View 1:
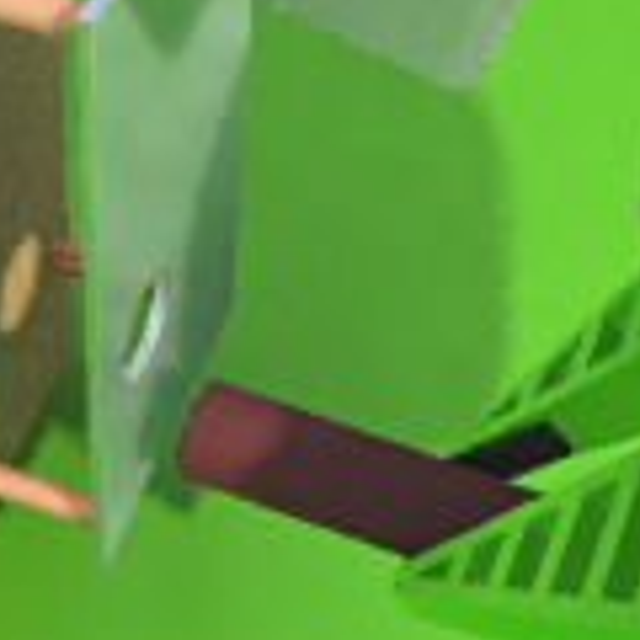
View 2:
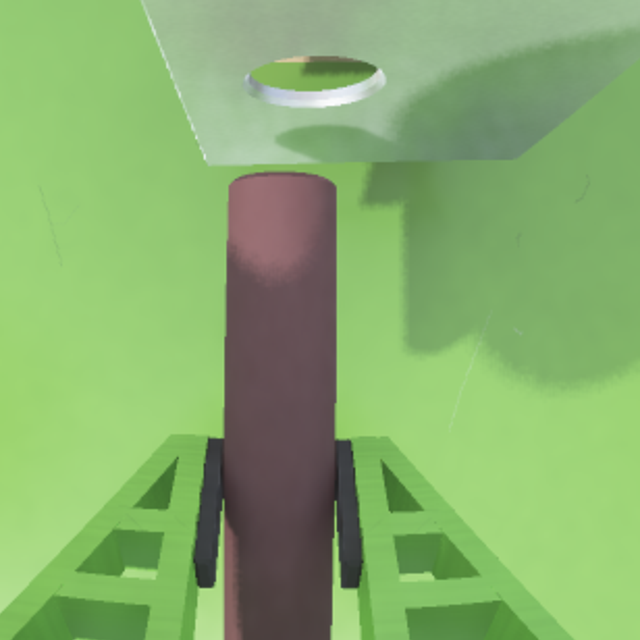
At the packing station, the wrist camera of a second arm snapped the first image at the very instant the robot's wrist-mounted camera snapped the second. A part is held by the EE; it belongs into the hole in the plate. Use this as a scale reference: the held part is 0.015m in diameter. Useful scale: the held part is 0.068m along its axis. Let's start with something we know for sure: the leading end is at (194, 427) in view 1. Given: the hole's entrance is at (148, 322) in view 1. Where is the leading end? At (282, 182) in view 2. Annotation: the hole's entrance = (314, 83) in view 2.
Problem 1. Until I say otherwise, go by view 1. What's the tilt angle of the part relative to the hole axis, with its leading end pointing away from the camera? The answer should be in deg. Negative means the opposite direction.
1

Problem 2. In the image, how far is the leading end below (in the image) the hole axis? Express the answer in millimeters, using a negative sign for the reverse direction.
12.1

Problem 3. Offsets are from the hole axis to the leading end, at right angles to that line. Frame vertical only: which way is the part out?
Toward the bottom

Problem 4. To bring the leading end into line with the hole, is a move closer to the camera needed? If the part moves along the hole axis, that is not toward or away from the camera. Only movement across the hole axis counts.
yes

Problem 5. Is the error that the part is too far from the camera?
Yes

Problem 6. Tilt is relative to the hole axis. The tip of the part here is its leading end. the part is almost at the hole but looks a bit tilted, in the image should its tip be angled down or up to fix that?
its tip should be angled down.
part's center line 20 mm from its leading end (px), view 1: (324, 473)
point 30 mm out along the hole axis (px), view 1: (353, 386)
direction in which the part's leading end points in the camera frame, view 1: [-0.92, -0.32, 0.23]
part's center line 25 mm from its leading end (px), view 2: (280, 365)
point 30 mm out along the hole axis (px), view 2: (323, 336)
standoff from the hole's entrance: 8.8 mm
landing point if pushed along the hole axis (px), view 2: (281, 122)
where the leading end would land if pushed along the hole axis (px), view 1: (137, 408)

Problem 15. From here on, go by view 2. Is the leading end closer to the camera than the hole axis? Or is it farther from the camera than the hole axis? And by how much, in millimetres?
14.9 mm farther

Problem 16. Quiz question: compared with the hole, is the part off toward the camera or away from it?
Away from it
